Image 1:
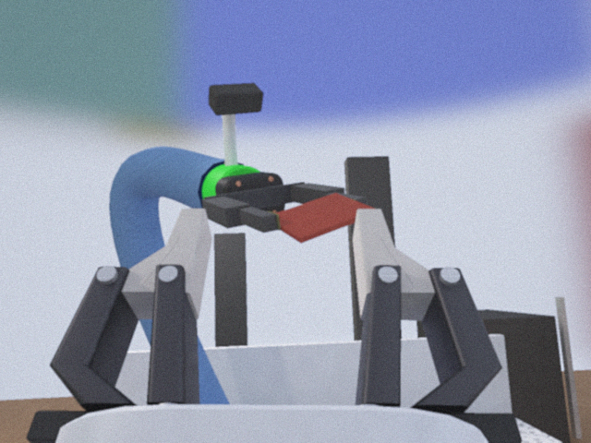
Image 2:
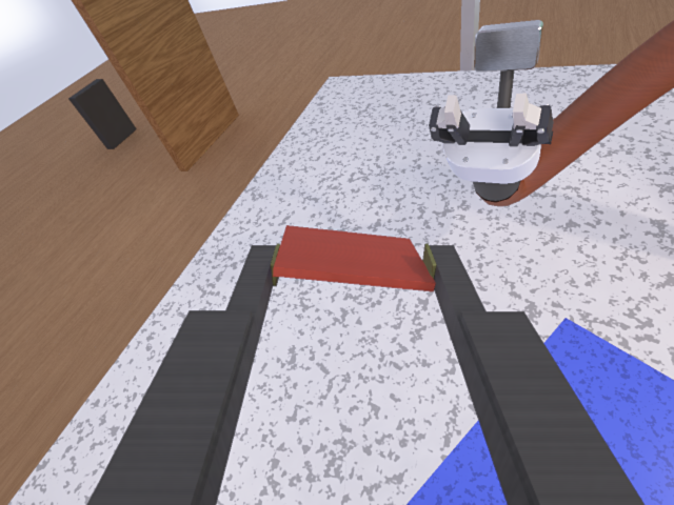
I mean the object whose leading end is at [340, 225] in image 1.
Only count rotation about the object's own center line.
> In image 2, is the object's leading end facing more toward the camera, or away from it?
away

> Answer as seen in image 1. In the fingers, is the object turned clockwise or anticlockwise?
anticlockwise

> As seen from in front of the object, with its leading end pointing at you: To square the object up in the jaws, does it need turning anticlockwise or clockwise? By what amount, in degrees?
clockwise, 7°

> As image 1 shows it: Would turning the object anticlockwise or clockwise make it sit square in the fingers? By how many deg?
clockwise, 7°
